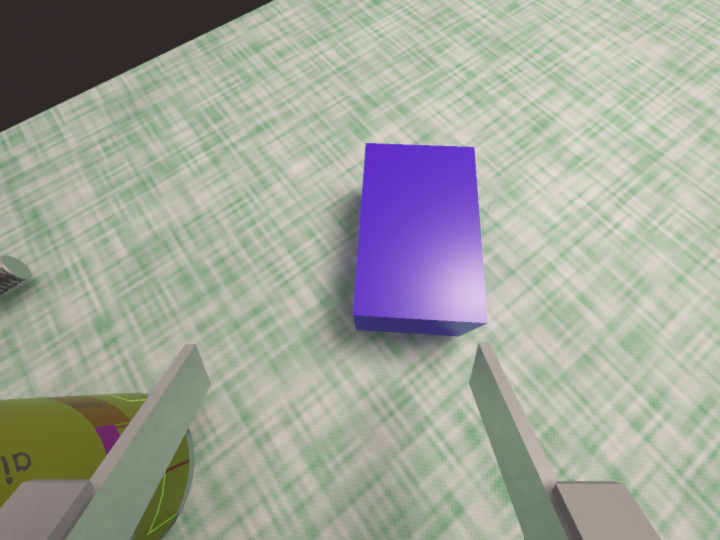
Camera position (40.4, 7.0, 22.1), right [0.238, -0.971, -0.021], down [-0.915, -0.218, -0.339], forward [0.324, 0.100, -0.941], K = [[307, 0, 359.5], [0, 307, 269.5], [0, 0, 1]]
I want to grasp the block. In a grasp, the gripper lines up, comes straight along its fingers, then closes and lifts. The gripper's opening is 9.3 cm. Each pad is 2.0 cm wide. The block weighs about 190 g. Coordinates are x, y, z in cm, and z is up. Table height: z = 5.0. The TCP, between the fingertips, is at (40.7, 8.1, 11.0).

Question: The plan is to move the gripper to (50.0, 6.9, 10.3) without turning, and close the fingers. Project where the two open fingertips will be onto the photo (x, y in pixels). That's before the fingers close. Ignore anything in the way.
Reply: (315, 167) and (517, 164)

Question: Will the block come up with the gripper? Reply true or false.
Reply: false

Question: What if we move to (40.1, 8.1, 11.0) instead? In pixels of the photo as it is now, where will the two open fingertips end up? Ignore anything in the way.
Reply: (197, 381) and (470, 380)

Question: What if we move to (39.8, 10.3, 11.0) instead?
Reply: (136, 372) and (405, 371)
